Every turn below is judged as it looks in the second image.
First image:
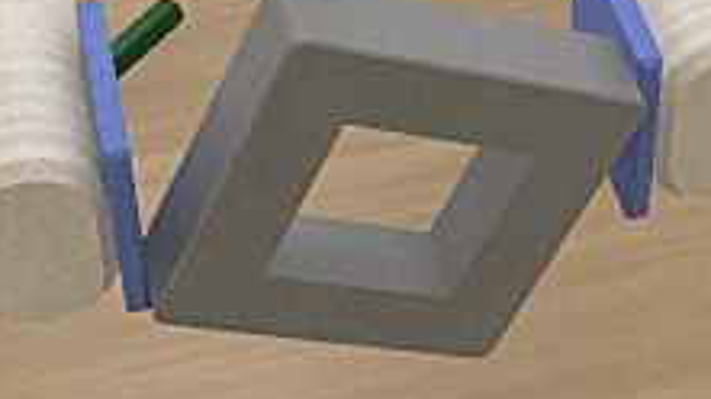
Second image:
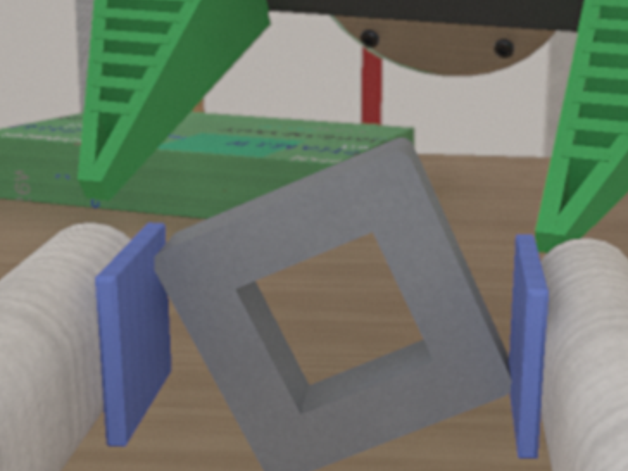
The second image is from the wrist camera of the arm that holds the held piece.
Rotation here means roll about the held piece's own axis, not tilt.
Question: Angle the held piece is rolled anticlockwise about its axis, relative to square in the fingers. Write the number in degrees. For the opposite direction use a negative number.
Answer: 25
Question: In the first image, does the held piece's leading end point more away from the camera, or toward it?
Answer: Toward
